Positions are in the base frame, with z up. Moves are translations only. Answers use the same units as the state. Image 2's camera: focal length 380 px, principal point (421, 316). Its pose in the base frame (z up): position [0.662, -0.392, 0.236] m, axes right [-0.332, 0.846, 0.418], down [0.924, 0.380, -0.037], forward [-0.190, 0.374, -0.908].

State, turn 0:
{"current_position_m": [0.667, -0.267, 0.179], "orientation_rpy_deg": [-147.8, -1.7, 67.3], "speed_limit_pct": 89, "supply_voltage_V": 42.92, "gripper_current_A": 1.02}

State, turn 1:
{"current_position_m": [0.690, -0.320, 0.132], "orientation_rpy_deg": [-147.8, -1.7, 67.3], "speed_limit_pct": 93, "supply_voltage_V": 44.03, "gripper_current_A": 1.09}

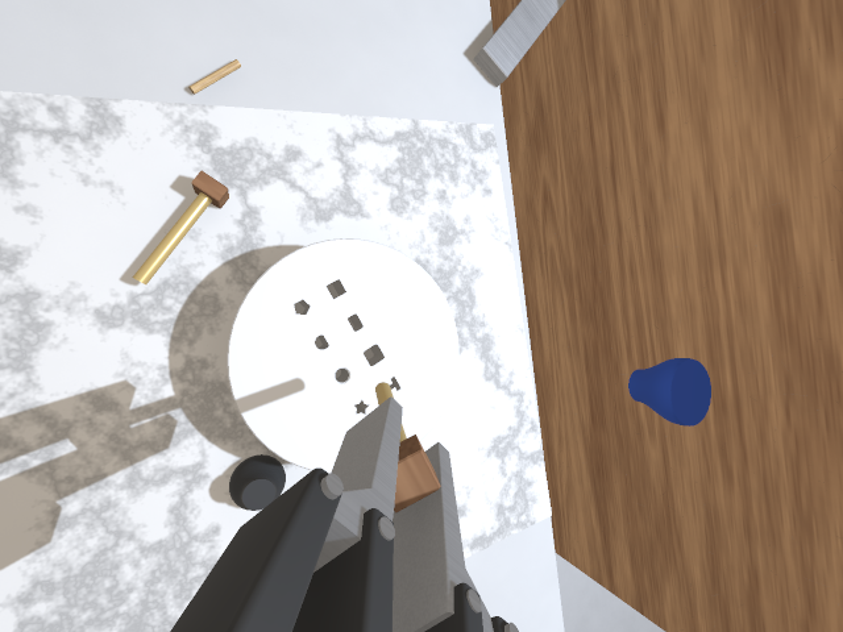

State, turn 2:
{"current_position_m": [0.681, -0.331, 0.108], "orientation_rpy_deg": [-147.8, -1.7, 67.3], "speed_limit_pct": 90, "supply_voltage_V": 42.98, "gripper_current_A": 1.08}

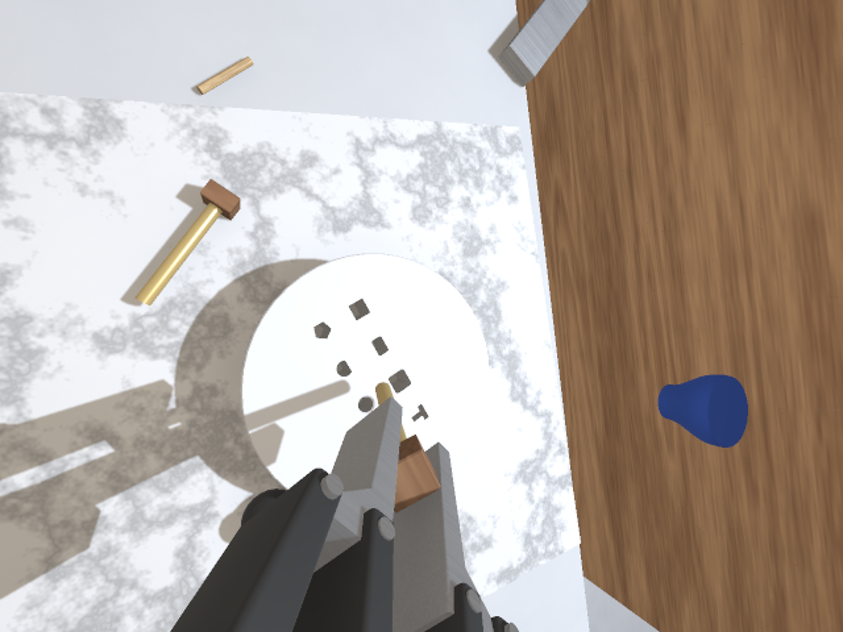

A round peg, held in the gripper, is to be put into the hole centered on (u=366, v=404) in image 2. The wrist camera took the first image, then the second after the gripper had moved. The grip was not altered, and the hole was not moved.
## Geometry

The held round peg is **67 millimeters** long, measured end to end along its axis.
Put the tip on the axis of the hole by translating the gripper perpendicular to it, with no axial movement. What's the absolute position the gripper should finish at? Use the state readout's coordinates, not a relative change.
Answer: [0.691, -0.330, 0.108]
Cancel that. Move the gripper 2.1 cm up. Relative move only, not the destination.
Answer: [0.000, 0.000, 0.021]
